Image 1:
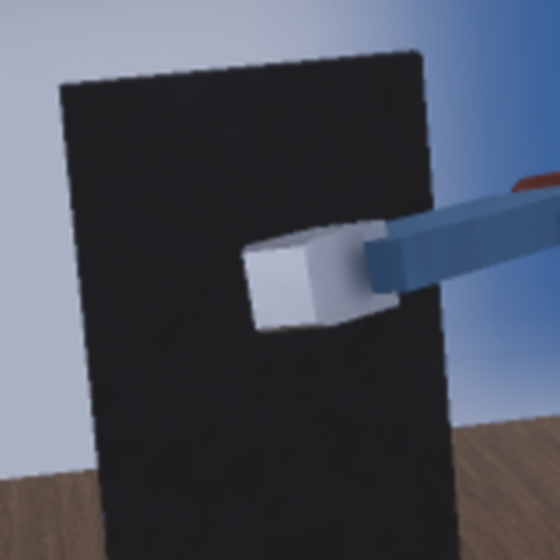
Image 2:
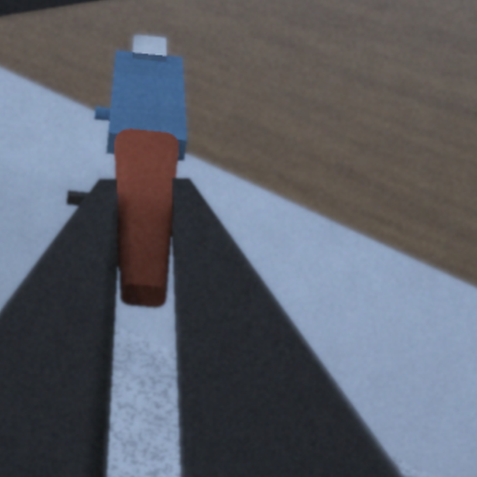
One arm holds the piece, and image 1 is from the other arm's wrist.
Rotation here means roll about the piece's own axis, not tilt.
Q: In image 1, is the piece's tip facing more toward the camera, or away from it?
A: toward
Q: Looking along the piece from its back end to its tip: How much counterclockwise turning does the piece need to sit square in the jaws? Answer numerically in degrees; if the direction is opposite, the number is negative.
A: +7
